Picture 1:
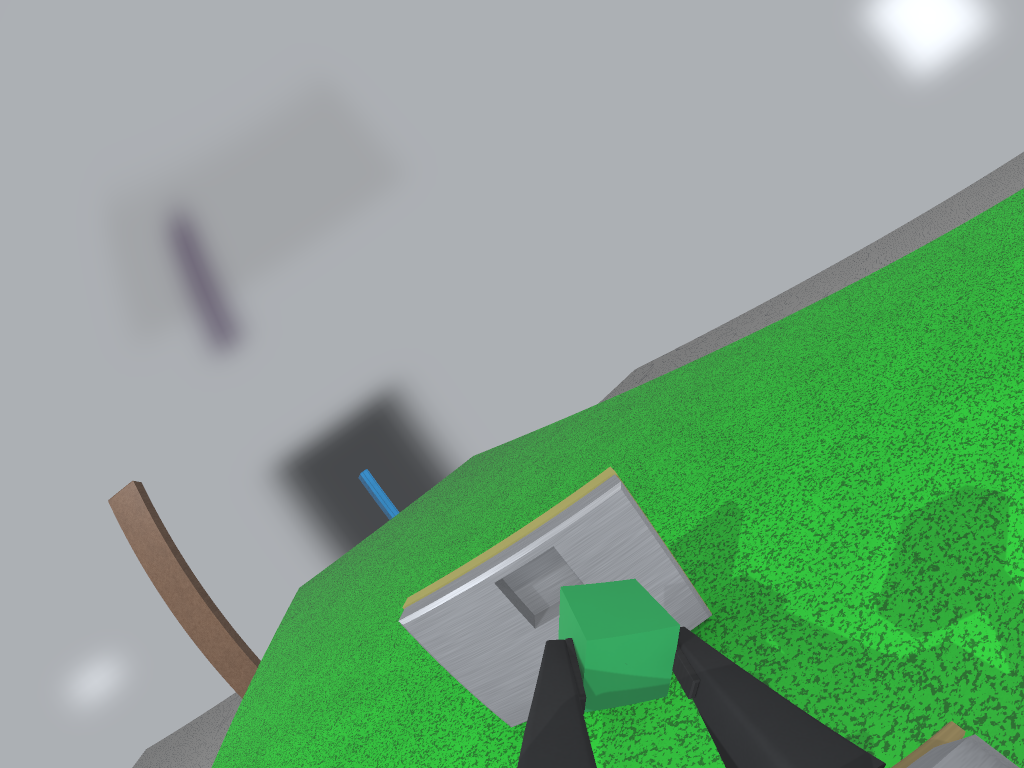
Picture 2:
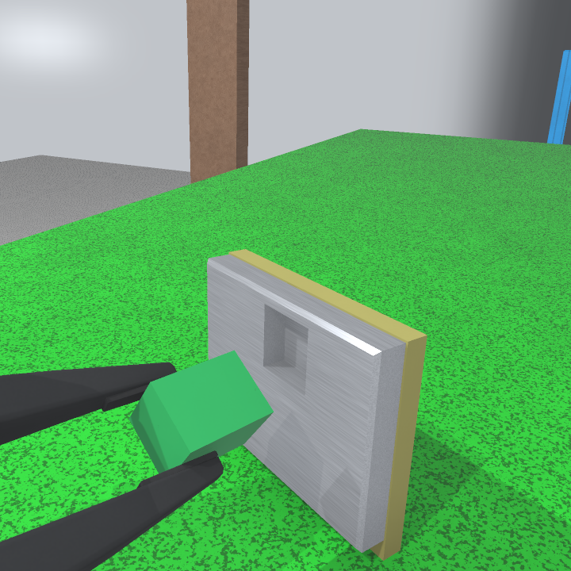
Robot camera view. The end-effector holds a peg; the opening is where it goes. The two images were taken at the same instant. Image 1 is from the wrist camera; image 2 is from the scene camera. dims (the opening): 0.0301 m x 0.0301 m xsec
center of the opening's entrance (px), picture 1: (544, 589)
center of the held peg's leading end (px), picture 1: (596, 616)
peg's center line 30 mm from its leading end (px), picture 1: (624, 662)
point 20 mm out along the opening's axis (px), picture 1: (546, 614)
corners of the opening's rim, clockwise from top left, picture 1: (494, 582), (553, 546), (592, 594), (535, 628)
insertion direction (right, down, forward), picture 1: [0.03, -0.02, 1.00]
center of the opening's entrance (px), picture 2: (284, 348)
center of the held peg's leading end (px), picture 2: (239, 397)
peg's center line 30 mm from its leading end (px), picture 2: (170, 428)
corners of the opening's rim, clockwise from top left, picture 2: (264, 303), (308, 328), (305, 395), (263, 366)
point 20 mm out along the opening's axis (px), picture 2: (244, 360)
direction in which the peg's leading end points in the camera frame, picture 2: [0.72, -0.22, 0.66]
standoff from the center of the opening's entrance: 33.4 mm
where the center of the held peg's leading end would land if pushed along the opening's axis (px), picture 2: (310, 373)
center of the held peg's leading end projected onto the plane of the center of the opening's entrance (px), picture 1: (583, 573)
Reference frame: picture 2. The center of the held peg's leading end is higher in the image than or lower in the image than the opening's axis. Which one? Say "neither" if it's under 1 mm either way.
lower
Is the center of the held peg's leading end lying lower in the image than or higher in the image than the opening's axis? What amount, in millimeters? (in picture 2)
lower, 12.8 mm
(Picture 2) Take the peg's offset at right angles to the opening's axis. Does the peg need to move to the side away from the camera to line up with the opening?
Yes
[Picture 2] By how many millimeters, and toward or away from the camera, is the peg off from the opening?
12.8 mm toward the camera.
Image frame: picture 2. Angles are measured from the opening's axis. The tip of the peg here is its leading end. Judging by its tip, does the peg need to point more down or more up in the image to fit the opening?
down
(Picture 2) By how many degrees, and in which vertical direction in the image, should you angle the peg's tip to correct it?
4° down
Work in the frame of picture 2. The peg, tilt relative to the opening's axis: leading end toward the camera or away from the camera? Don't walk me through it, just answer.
away
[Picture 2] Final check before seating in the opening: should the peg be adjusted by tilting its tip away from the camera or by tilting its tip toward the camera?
It should be adjusted by tilting its tip 6° toward the camera.
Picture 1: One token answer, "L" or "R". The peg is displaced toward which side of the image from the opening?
R
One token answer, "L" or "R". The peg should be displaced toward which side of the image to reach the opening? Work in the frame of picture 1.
L
